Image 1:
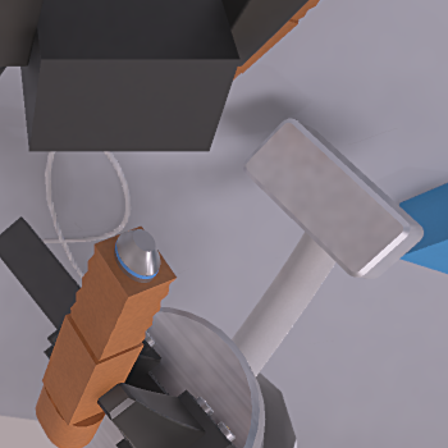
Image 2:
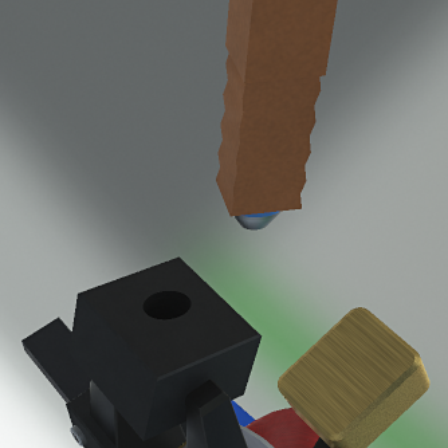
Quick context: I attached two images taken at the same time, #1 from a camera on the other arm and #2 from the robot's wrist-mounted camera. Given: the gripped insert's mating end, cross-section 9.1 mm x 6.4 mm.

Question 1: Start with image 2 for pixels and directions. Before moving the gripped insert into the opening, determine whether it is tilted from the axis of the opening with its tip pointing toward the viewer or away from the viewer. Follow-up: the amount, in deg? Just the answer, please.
away, 4°
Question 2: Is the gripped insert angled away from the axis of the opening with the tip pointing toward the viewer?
no
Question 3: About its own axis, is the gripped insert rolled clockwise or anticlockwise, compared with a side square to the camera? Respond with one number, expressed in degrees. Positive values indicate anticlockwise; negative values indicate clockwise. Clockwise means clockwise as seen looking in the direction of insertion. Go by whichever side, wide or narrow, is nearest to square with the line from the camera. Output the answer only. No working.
20
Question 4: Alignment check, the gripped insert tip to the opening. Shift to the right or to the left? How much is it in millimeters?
left, 11.1 mm
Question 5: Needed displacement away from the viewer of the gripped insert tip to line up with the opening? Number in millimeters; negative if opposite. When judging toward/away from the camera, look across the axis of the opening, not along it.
4.6
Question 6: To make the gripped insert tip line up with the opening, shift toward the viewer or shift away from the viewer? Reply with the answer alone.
away
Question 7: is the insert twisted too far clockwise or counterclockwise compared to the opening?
clockwise
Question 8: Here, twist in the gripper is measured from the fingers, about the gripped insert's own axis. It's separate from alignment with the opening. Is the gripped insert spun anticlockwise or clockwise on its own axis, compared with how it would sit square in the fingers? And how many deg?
anticlockwise, 7°
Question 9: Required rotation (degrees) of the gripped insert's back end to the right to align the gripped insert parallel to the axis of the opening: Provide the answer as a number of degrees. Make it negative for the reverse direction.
7
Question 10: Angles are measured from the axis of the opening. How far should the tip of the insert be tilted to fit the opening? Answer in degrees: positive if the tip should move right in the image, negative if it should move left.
-7°
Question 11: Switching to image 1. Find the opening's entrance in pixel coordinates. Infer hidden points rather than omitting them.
[95, 100]
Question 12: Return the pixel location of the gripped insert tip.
[144, 240]
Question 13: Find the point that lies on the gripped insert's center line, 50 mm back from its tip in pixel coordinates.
[84, 375]
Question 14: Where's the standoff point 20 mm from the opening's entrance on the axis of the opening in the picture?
[76, 197]
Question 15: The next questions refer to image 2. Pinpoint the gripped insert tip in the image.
[254, 223]
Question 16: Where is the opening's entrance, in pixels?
[167, 304]
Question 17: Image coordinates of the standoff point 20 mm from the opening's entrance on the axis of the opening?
[186, 219]
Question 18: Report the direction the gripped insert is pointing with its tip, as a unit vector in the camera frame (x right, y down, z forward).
[0.02, 0.75, 0.66]
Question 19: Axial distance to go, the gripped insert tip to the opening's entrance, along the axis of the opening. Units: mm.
25.9 mm
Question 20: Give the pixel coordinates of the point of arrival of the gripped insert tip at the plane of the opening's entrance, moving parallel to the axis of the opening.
[223, 336]
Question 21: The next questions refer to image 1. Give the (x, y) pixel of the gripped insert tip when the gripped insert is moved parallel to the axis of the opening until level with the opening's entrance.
[179, 119]
